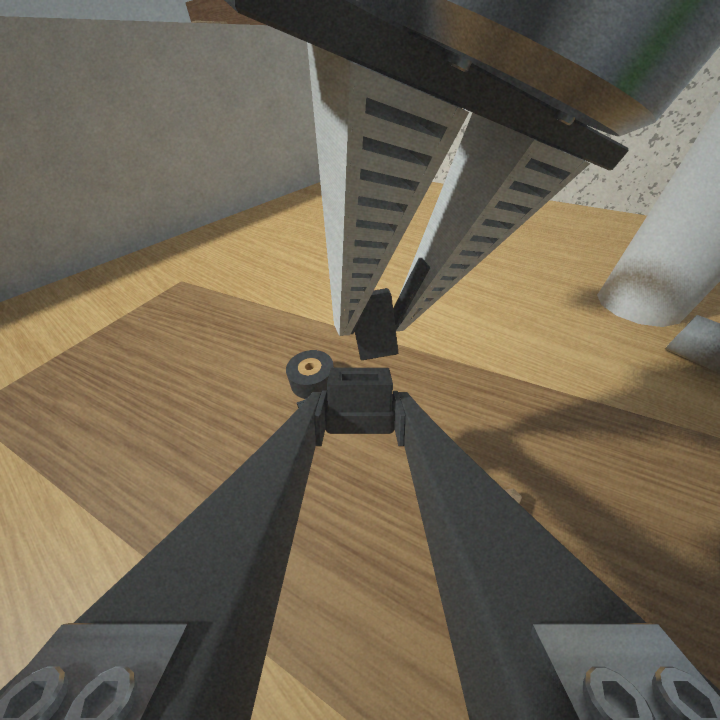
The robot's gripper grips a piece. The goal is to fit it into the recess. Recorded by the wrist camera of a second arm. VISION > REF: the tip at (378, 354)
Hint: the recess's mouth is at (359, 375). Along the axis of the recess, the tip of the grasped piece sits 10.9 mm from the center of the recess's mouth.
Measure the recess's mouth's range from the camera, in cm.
13.0 cm
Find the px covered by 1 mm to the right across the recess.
2.2
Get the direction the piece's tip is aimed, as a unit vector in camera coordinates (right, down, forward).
[0.17, 0.85, 0.50]
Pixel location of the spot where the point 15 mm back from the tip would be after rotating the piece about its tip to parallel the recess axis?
(379, 319)
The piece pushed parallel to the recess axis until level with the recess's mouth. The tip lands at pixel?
(378, 377)
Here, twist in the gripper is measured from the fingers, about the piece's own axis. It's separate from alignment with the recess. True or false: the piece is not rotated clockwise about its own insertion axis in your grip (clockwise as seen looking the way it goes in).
False
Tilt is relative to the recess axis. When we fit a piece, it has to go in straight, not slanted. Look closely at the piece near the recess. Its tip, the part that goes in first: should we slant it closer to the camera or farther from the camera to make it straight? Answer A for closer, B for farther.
A
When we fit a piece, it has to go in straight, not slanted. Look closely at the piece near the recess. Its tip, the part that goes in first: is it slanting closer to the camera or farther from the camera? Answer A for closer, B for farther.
B
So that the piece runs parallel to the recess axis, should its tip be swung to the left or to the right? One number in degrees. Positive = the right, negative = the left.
-10
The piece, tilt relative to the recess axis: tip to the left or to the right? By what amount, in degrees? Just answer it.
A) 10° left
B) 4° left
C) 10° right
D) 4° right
C
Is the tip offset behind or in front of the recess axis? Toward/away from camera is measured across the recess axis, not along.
In front
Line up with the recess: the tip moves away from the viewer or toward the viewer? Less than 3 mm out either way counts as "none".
none
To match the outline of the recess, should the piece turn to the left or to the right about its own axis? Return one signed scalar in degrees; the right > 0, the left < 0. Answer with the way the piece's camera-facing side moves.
-1
